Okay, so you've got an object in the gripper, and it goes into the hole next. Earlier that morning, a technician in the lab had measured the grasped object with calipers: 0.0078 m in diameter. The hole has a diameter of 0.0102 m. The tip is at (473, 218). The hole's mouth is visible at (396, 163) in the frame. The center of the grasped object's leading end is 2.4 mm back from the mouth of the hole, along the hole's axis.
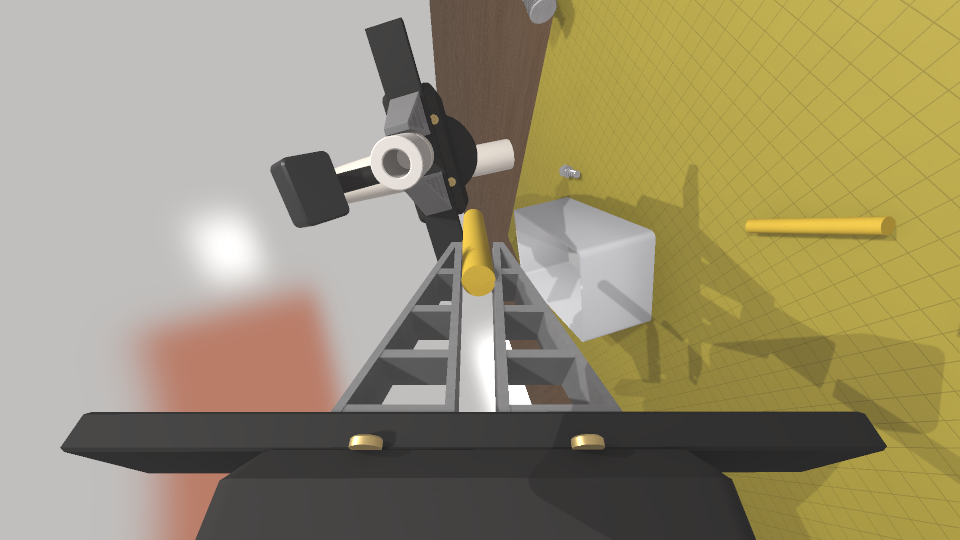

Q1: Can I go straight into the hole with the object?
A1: Not yet. Move the object 28 mm left and 20 mm up in the image. Then slide it straight in.
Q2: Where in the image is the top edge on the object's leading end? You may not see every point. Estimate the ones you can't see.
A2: (473, 208)
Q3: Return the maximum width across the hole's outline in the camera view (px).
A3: 30
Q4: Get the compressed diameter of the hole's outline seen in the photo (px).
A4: 27
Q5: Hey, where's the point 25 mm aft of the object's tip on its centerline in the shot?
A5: (475, 238)
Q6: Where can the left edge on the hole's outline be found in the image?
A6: (382, 163)
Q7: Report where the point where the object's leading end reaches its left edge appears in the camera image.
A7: (463, 219)
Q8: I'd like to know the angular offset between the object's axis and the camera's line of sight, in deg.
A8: 13.9
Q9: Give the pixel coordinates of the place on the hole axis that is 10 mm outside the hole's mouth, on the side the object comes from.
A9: (390, 167)
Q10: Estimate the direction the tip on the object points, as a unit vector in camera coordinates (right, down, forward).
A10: [-0.04, -0.38, 0.93]
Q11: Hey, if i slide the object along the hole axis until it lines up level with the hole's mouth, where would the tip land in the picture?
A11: (473, 217)
